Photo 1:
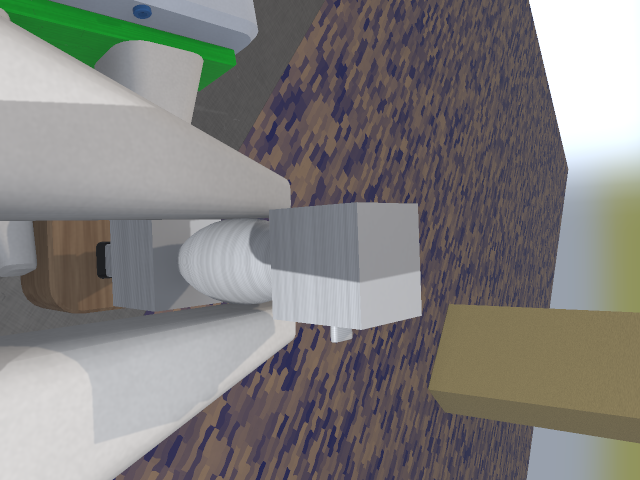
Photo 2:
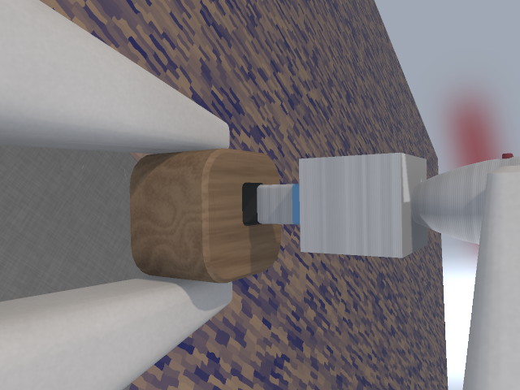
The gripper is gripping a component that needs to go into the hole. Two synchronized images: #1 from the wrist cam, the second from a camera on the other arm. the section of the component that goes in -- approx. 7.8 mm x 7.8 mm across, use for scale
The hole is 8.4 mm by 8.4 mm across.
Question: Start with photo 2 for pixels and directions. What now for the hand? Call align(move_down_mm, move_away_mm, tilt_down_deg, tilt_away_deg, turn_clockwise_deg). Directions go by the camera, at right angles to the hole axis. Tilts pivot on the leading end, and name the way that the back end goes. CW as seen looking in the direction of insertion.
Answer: align(0.0, 0.0, 0, 0, 0)
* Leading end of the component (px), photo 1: (120, 259)
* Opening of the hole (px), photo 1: (114, 259)
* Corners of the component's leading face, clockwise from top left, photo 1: (103, 244), (134, 242), (135, 274), (105, 277)
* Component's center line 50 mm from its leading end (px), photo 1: (252, 261)
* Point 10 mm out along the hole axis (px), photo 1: (134, 259)
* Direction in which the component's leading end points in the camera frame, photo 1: [-0.72, 0.02, 0.69]
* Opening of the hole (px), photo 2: (254, 203)
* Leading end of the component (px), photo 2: (266, 203)
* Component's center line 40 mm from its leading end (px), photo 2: (480, 203)
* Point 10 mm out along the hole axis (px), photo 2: (296, 203)
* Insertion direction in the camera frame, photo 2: [-0.85, 0.01, 0.52]
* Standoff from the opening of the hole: 3.1 mm
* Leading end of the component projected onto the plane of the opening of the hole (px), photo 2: (254, 203)
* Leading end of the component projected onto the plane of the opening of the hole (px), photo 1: (114, 259)
